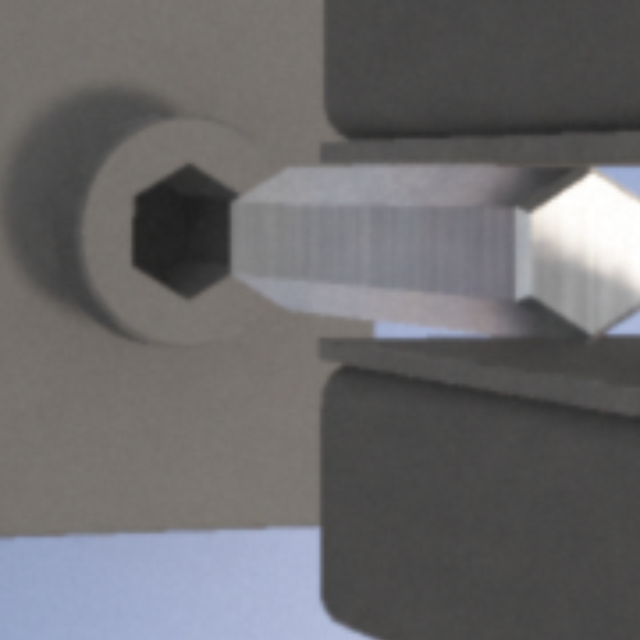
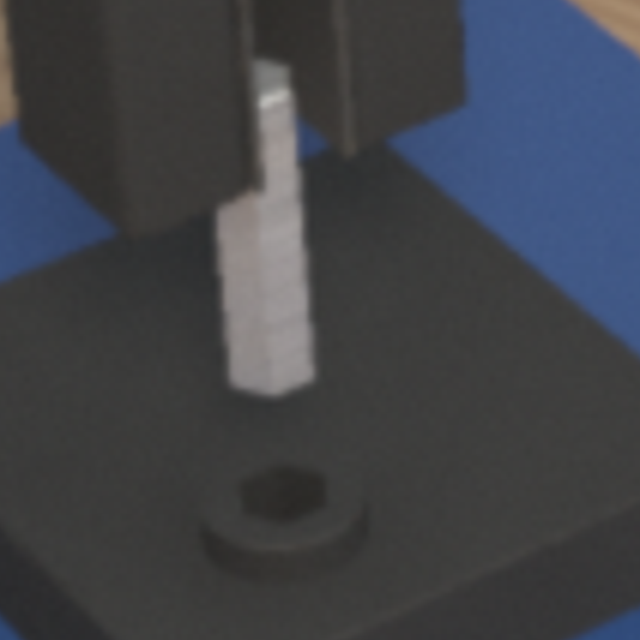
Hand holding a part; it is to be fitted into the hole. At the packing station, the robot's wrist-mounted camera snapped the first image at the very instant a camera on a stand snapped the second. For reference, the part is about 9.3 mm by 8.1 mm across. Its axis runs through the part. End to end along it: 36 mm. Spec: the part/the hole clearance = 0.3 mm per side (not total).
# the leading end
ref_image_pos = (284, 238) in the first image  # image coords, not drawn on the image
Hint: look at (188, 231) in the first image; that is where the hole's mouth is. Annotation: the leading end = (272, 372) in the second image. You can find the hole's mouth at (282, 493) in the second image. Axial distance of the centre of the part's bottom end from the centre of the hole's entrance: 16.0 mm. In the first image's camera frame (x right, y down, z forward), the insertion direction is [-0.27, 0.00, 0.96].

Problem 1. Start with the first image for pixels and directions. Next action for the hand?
It's lined up and straight, so slide it straight in.
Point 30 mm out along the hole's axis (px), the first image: (384, 243)
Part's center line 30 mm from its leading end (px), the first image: (528, 251)
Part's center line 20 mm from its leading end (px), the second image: (258, 213)
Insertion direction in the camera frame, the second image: [-0.03, 0.80, 0.60]
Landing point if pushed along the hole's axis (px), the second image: (282, 494)
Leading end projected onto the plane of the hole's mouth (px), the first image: (189, 232)
